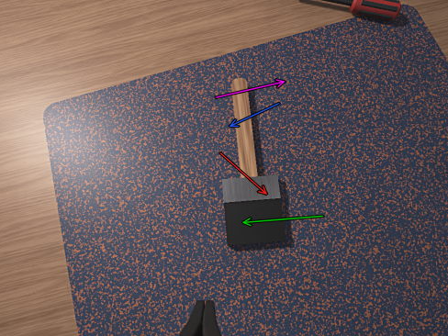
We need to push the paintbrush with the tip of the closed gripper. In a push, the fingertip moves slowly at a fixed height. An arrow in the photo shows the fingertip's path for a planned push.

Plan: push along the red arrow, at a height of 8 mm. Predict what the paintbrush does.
It slides along with almost no turn.
